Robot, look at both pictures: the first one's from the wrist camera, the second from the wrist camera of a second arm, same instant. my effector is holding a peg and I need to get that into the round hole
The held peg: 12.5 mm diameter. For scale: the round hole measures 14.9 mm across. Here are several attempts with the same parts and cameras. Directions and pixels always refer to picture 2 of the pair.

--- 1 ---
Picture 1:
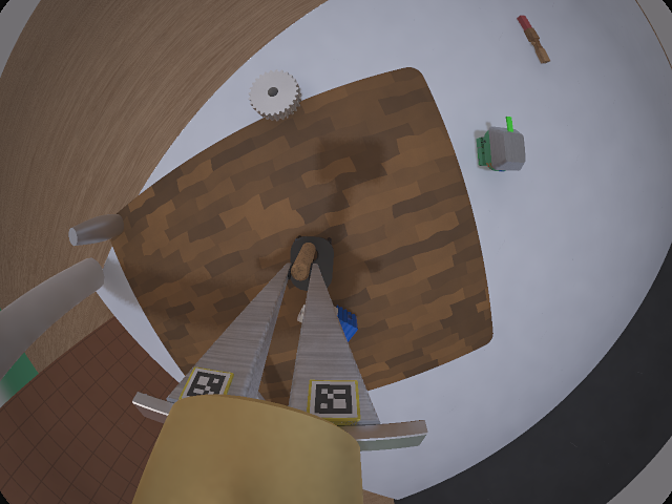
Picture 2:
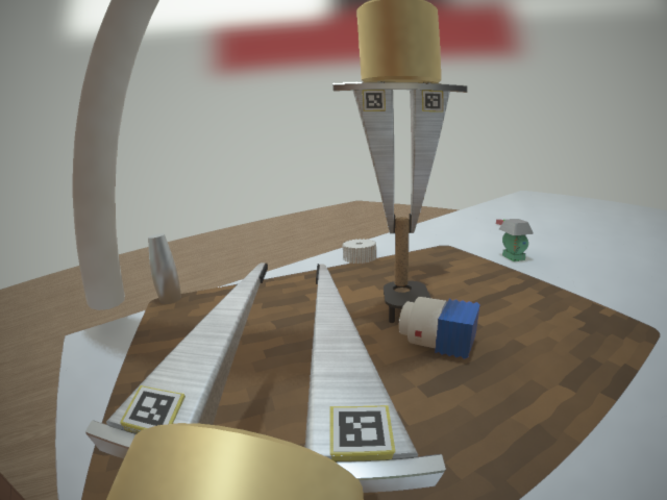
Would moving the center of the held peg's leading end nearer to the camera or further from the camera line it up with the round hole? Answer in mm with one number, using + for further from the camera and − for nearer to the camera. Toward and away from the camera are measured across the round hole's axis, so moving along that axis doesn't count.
-6.0
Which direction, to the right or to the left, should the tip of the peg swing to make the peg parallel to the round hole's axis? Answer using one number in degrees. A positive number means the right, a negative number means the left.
1.2
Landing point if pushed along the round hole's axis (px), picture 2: [401, 285]

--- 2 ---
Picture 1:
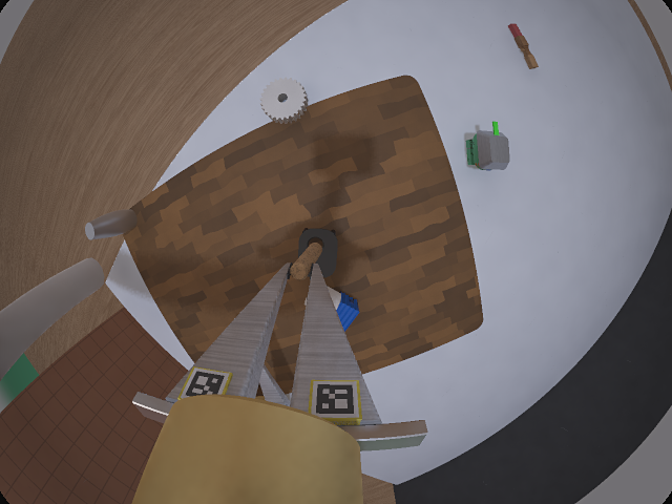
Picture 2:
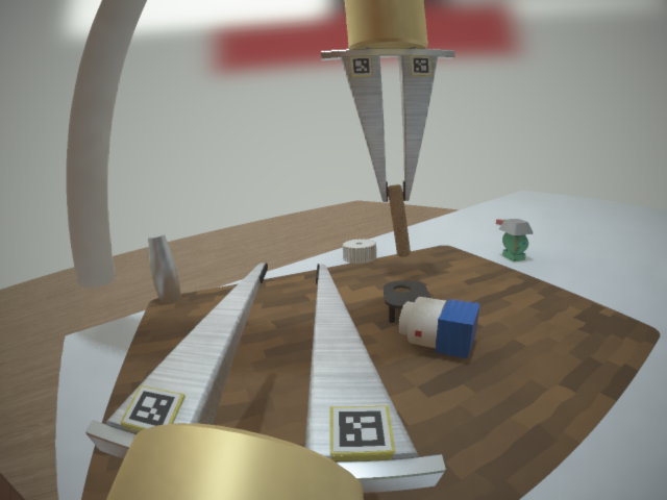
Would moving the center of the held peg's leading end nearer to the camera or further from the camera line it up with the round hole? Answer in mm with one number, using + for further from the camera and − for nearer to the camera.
-4.7
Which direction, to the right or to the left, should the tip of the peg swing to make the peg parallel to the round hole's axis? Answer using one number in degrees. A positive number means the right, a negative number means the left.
-6.6
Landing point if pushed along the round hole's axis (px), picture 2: [403, 286]
